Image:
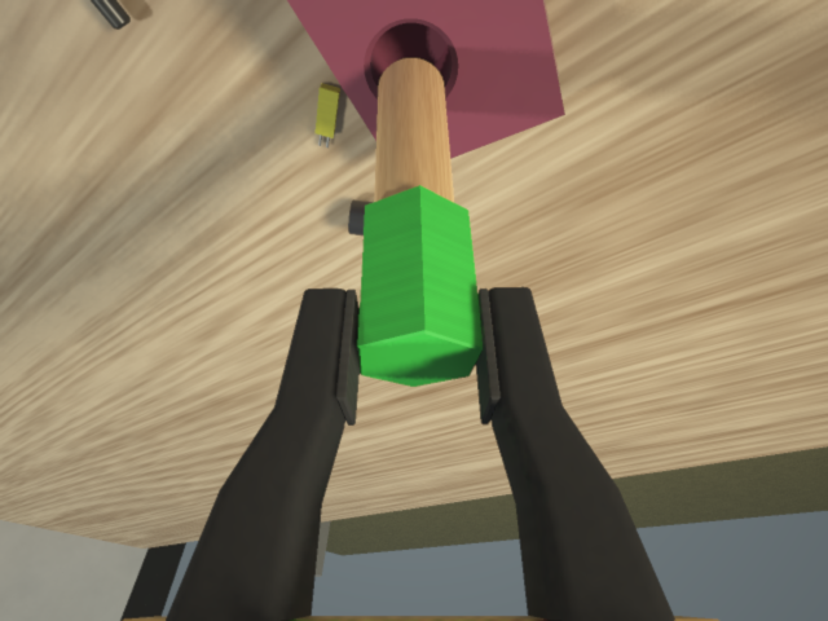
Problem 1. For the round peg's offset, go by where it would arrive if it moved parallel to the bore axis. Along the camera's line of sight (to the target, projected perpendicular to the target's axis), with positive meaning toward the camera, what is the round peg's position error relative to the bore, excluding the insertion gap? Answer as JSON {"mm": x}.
{"mm": -3.1}
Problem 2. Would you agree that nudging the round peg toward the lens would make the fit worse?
No
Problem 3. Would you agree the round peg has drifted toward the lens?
No
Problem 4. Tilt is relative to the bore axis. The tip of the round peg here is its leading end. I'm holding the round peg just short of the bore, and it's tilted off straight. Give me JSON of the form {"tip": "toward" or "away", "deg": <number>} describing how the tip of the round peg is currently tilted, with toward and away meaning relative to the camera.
{"tip": "toward", "deg": 2}
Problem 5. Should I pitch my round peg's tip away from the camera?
Yes.
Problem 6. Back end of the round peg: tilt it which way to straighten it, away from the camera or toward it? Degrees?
Toward the camera, 2°
